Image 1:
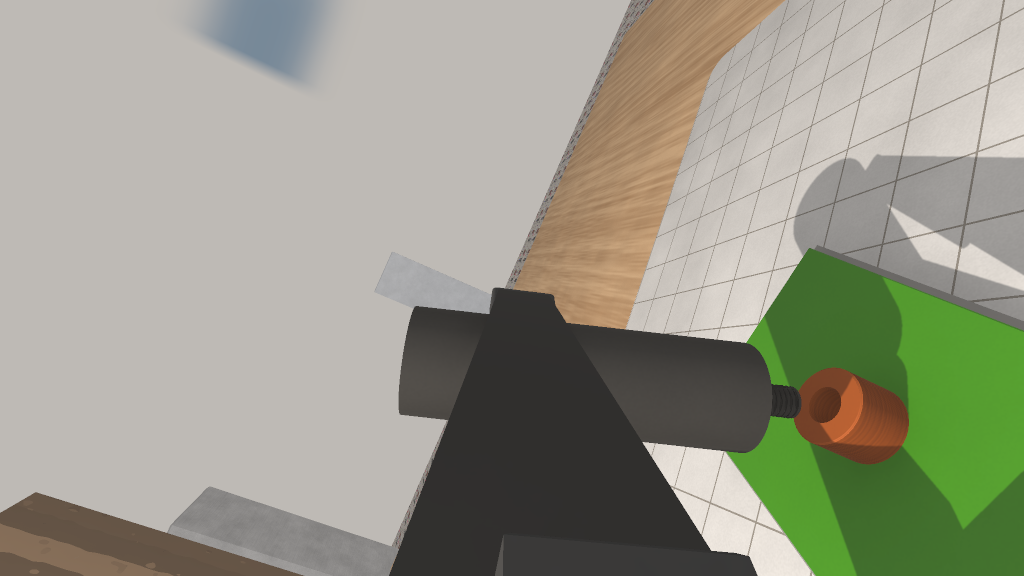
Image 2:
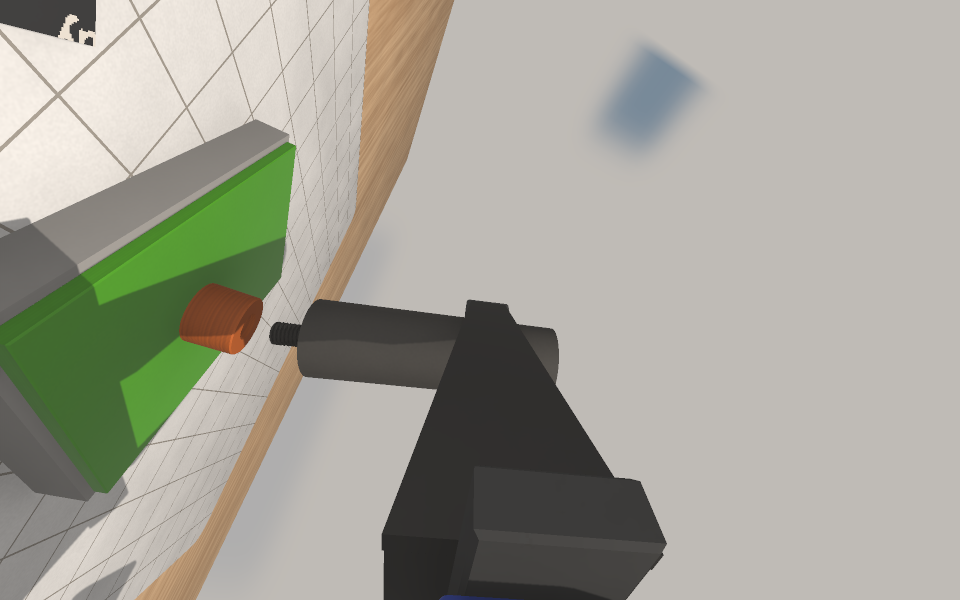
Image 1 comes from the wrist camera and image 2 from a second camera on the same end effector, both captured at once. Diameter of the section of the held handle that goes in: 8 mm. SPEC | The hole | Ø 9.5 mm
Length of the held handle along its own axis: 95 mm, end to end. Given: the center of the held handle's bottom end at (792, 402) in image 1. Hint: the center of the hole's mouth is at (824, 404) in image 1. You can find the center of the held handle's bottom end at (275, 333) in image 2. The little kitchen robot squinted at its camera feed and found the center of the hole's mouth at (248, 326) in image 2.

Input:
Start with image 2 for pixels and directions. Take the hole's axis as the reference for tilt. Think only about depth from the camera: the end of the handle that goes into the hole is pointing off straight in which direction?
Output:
Away from the camera
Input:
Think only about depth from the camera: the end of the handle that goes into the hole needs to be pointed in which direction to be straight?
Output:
Toward the camera
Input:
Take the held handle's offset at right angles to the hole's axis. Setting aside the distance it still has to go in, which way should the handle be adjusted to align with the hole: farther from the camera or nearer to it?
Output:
Farther
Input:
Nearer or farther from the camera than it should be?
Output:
nearer
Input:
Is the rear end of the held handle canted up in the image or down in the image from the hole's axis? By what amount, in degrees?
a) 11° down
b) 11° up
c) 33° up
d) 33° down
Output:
b
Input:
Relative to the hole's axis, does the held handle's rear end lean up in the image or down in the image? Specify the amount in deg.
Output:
11° up
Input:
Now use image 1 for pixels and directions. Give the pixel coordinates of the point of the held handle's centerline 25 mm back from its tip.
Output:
(694, 391)
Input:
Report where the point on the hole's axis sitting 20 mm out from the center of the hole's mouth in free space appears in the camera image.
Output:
(759, 375)
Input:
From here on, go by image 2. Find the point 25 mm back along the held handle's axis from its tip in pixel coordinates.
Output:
(350, 341)
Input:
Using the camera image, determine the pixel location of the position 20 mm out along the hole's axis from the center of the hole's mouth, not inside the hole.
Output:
(308, 345)
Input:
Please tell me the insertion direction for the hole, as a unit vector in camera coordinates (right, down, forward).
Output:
[-0.90, -0.35, -0.25]
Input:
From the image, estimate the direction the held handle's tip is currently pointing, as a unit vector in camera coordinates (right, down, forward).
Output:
[-0.99, -0.12, -0.07]
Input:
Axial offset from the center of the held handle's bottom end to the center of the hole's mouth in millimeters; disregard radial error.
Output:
9.1 mm
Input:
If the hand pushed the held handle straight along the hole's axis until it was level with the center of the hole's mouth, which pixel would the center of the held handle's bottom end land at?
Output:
(246, 324)
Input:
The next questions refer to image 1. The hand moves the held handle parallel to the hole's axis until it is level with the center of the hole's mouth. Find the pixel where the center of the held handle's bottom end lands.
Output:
(821, 415)
